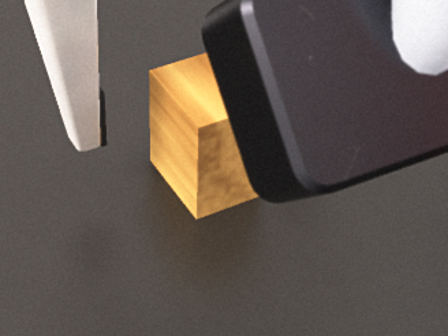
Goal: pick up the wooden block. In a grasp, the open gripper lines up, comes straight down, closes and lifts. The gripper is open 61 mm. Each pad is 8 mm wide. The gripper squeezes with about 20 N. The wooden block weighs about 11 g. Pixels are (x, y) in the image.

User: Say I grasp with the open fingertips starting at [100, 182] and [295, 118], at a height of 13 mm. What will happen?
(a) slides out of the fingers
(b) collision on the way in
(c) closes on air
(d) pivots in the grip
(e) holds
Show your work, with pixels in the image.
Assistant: Way in: clear.
The fingers overlap it by 19 mm from their tips.
Width at the pads: 19 mm
Once gripped, the pads press on it head-on.
Weight: about 11 g
Center of mass: [205, 134], 2 mm horizontally from the middle of where it's gripped
The pads can hold that.
Answer: e
